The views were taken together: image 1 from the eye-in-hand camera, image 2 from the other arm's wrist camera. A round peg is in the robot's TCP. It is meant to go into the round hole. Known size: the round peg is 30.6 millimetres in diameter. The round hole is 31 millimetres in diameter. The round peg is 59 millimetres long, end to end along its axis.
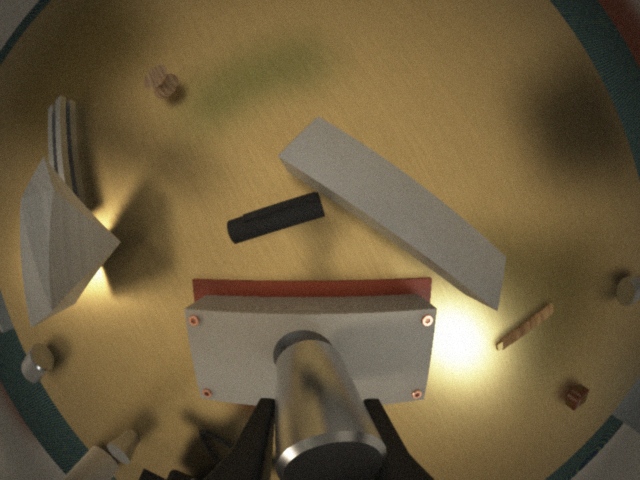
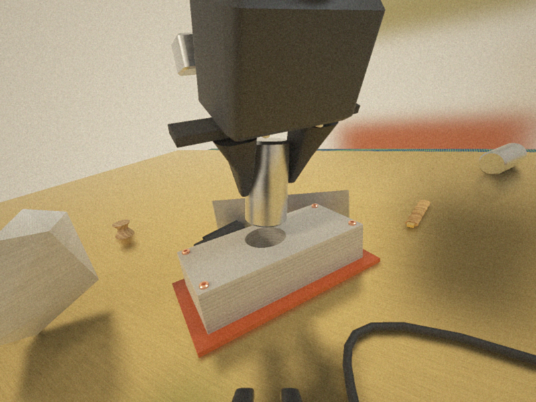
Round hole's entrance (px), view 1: (304, 358)
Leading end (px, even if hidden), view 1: (309, 367)
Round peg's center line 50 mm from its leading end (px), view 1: (328, 450)
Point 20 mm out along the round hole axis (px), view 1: (301, 380)
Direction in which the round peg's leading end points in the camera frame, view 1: [-0.14, -0.07, 0.99]
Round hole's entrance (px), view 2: (265, 236)
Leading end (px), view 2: (266, 220)
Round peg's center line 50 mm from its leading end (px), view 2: (266, 152)
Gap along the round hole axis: 12 mm
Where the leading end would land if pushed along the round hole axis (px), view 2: (267, 234)
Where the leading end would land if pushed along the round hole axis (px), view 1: (310, 355)

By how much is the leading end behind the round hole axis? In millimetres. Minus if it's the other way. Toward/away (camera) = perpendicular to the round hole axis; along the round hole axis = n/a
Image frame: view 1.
-2

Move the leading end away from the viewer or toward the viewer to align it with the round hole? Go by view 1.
Away

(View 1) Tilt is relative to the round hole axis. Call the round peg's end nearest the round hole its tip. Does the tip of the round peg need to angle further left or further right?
Further right

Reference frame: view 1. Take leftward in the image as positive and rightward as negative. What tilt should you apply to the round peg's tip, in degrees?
-8°

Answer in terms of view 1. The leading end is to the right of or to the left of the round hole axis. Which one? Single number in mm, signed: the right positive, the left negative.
3

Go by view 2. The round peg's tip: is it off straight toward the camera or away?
Toward, by 3°.
